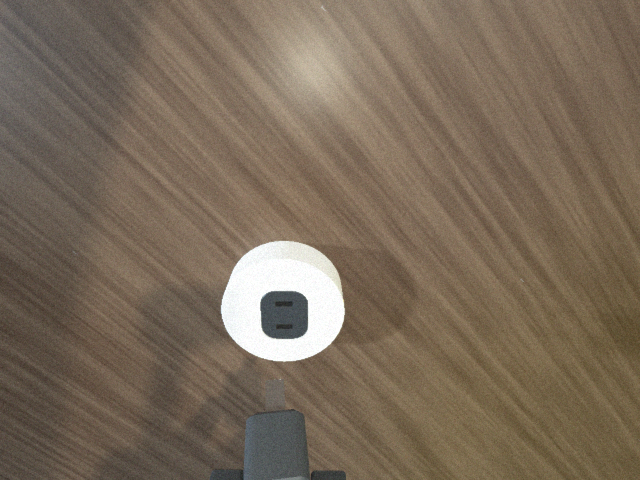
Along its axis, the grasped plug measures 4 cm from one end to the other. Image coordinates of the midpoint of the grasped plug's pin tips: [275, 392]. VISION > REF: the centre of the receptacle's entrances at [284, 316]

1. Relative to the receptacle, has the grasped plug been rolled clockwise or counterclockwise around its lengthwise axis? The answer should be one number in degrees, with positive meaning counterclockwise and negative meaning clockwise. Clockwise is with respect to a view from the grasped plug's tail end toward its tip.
1

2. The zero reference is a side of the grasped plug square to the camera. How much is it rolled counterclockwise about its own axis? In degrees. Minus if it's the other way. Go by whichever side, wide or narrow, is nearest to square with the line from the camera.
2

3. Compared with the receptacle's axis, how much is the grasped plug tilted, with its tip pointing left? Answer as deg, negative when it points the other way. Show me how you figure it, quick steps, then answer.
Tip at [275, 392]
30 mm back along its center line: [278, 478]
If it were straight, that would be at [266, 473]
The difference has a component of 11.7 px right
At about 3.46 px/mm, that's 11.7 / 3.46 = 3.4 mm
Its tail end leans asin(3.4 / 30) = 7° that way, so its tip points left
=> 7

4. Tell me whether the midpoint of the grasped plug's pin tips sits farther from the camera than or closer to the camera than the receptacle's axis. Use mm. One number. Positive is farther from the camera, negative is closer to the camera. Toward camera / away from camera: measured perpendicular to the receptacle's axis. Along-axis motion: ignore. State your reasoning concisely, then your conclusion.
Tip at [275, 392], receptacle at [284, 316]
Gap along the axis ≈ 45.5 mm
Pushed straight in, it lands at [284, 317]
Its miss has a component of 1.1 px farther from the camera
Scale that way ≈ 1.78 px/mm
Offset = 1.1 / 1.78 = 0.6 mm
=> 0.6

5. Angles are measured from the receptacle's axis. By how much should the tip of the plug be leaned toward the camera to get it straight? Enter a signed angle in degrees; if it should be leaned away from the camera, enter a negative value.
-5°

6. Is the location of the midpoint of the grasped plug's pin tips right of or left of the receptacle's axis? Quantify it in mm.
0.1 mm left

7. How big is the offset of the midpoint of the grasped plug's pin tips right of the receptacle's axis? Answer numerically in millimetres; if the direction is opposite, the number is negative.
-0.1

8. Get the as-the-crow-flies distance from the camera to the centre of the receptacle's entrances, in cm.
18.4 cm

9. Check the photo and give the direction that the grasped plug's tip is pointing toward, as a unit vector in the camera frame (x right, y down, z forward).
[-0.12, -0.49, 0.86]
